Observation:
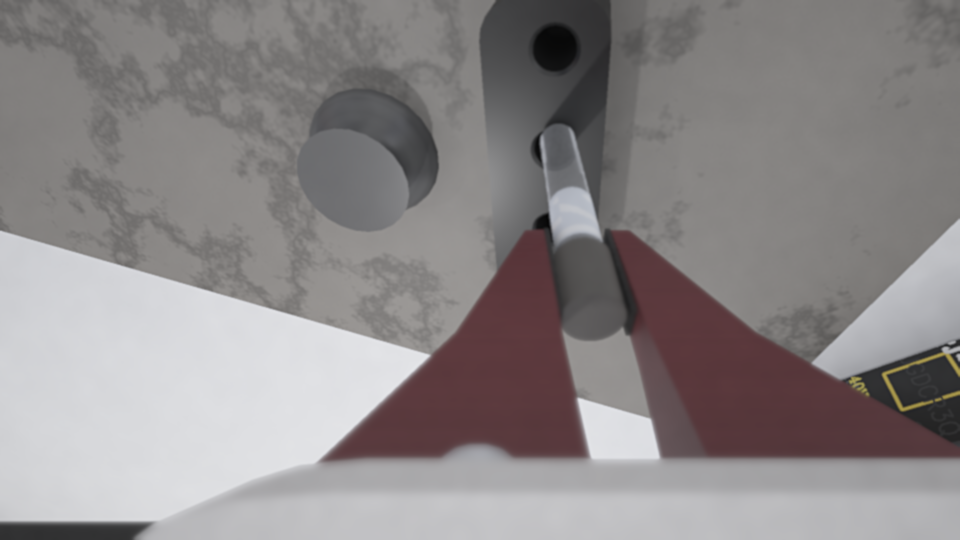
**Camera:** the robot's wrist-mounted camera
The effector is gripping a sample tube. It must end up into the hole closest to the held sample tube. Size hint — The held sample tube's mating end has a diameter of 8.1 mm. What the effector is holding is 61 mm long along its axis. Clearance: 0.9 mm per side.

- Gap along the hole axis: 1 mm
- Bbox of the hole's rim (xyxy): [533, 131, 573, 168]
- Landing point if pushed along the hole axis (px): [557, 137]
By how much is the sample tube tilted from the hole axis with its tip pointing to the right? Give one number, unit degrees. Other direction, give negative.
-9
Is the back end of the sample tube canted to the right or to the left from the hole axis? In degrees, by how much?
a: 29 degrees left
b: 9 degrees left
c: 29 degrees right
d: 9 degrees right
d
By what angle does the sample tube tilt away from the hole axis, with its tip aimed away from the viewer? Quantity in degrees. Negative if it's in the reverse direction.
1
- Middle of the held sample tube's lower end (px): [557, 138]
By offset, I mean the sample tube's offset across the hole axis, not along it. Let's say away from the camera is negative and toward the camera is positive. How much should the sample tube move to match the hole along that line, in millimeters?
-4 mm
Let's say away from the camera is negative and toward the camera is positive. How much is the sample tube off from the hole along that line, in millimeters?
+4 mm
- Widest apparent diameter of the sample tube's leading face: 31 px
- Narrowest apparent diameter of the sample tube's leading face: 28 px
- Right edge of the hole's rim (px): [573, 153]
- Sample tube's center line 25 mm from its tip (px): [567, 191]
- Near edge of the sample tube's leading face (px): [559, 124]
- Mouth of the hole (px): [553, 150]
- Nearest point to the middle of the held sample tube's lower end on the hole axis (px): [553, 151]
